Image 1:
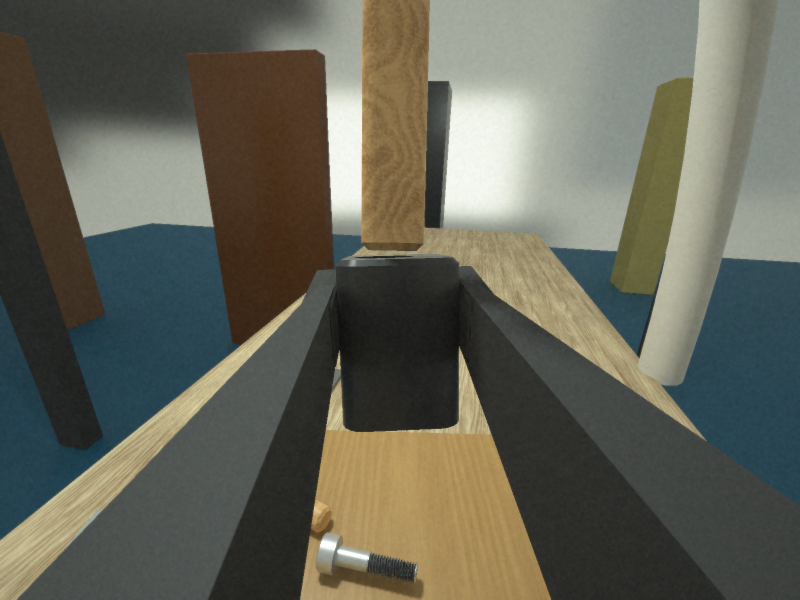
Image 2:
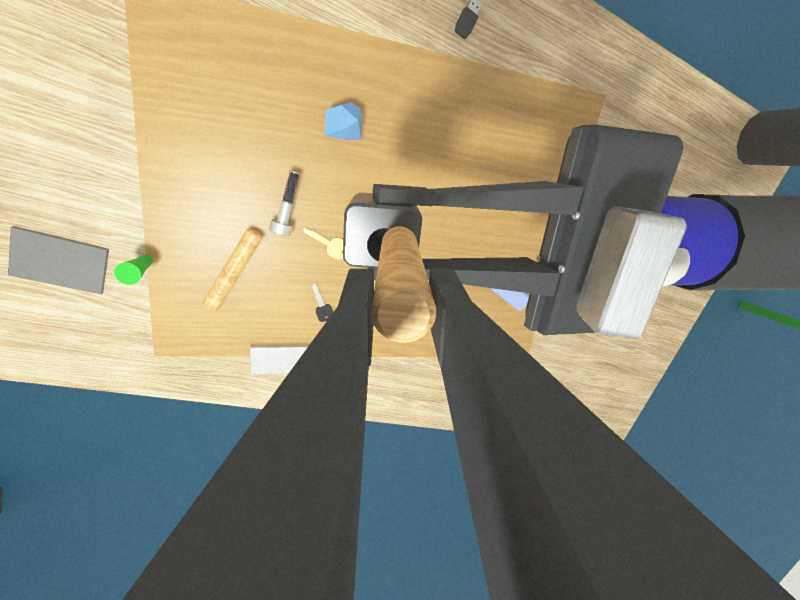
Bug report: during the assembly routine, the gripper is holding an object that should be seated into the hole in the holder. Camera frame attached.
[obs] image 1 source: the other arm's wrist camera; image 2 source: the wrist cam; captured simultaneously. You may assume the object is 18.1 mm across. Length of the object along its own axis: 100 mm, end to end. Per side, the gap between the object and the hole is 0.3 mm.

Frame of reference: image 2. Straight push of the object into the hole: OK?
No. Swing the object's back end 2° toward the bottom of the picture, pivoting on its tip. Shift the object 7.9 mm left and 1.9 mm toward the bottom of the picture. Then push it straight in.

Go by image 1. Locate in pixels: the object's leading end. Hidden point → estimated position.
[392, 250]

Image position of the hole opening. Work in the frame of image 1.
[383, 256]

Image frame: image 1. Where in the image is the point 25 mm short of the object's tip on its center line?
[393, 161]

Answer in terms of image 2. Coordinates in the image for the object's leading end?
[399, 243]

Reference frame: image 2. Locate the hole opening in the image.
[384, 245]

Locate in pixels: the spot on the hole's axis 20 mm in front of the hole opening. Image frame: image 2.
[384, 255]

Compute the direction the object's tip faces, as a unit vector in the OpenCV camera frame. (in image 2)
[0.00, -0.34, 0.94]

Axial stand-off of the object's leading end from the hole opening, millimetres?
2.1 mm

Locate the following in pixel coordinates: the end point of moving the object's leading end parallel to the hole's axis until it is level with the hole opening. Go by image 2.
[399, 242]

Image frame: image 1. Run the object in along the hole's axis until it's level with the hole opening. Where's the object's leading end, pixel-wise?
[392, 257]
